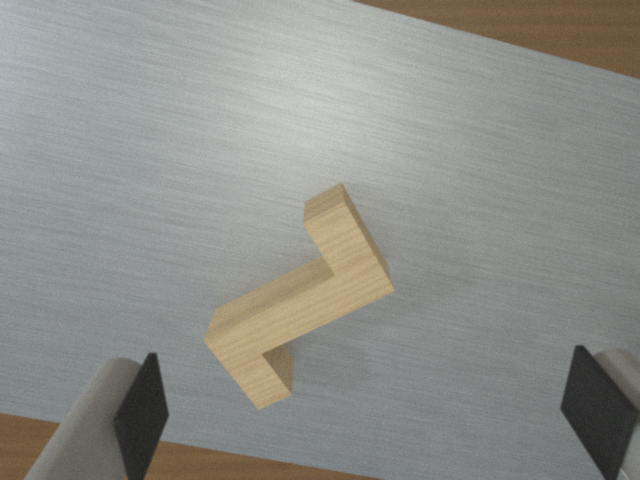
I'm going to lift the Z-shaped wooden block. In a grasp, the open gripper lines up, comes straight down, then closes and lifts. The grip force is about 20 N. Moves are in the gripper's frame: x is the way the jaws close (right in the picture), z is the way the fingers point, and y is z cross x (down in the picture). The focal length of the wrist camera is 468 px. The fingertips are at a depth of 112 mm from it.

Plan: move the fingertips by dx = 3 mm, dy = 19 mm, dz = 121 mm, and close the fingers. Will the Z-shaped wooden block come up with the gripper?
Yes

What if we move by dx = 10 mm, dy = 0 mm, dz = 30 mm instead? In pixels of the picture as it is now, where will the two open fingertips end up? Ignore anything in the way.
[228, 315] and [552, 309]

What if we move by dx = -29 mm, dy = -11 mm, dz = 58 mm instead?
[126, 245] and [405, 240]

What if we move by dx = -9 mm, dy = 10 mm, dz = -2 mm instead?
[132, 423] and [526, 416]

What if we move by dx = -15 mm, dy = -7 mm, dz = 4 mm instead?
[101, 350] and [501, 343]

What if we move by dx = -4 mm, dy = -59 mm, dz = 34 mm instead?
[154, 112] and [531, 103]
